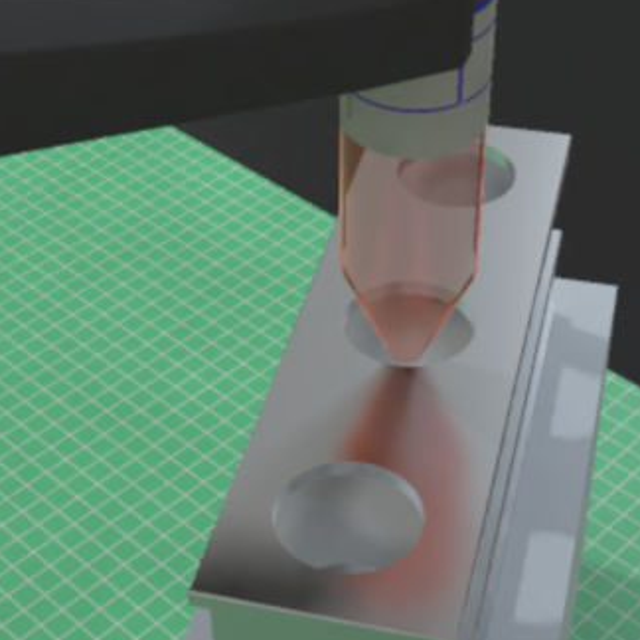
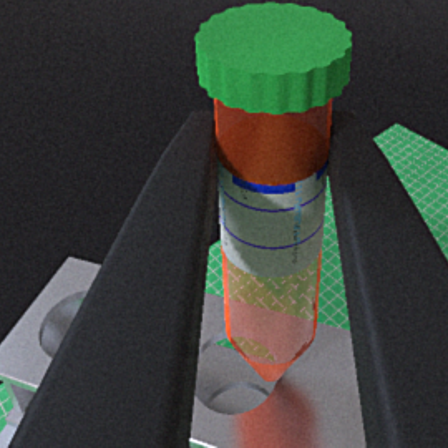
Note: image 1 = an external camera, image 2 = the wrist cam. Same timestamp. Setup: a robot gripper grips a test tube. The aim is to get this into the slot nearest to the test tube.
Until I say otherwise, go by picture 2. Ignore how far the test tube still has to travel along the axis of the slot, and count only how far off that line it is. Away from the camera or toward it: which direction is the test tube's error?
Toward the camera.
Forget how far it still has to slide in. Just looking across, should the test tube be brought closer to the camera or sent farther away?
farther away
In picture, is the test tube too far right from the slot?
Yes
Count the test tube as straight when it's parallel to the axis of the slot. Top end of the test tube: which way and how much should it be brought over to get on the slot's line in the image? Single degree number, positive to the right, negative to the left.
-2°
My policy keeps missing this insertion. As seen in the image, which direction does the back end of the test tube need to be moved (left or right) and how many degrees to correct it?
Left, 2 degrees
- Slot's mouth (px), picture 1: (409, 322)
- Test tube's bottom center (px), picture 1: (405, 352)
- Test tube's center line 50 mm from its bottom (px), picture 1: (412, 160)
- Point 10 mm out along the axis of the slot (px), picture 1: (410, 286)
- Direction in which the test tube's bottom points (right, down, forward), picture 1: [0.03, 0.76, 0.65]
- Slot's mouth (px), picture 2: (234, 369)
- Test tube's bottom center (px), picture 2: (270, 371)
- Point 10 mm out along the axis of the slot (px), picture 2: (232, 350)
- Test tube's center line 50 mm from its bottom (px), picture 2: (271, 263)
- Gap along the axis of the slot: 2 mm
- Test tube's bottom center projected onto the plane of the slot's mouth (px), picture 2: (270, 375)
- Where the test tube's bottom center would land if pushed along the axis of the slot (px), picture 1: (405, 359)
